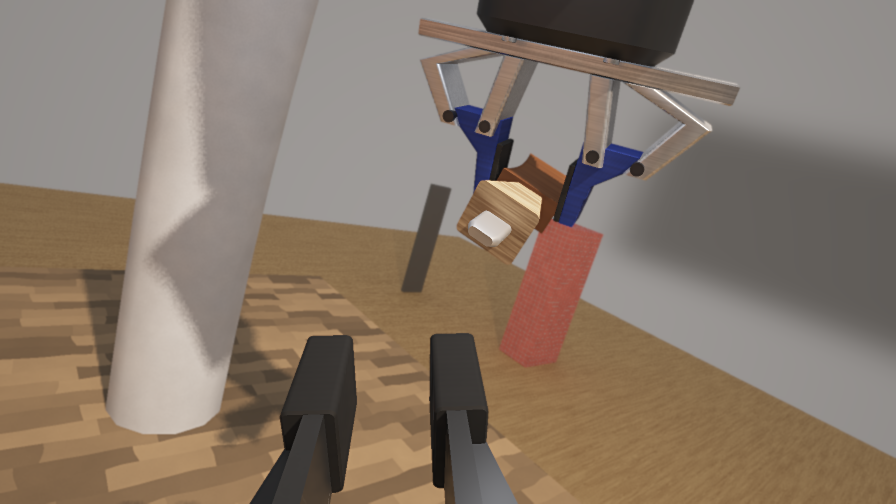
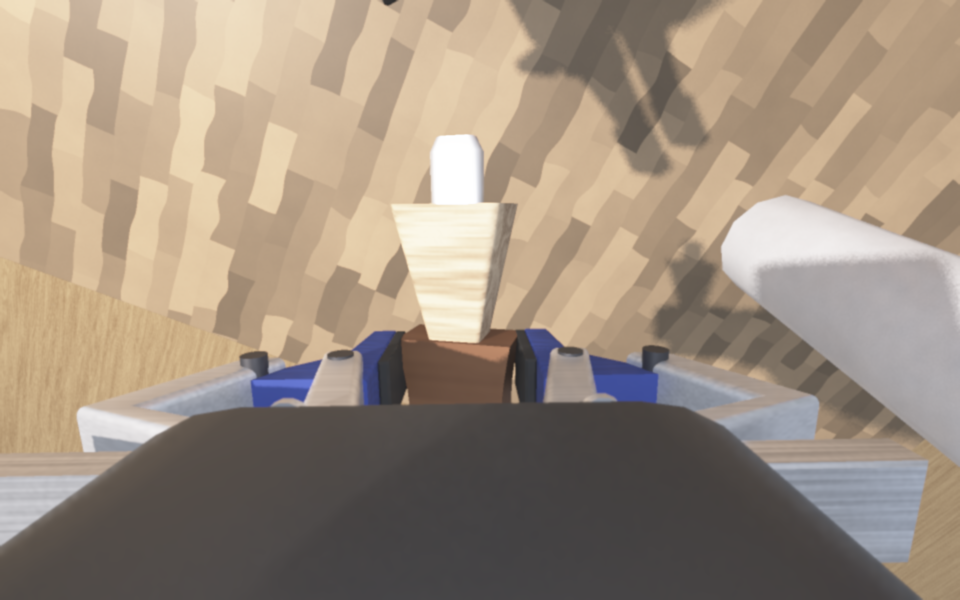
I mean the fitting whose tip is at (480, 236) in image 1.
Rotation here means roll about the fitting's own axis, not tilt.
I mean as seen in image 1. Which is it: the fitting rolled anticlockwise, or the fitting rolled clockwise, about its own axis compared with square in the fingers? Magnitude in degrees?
16 deg clockwise

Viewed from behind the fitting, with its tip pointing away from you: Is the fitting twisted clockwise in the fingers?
no

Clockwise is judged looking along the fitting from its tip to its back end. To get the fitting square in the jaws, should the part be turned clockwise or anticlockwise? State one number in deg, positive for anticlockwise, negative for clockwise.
16

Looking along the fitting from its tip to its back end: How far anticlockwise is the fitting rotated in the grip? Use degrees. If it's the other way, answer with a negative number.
-16
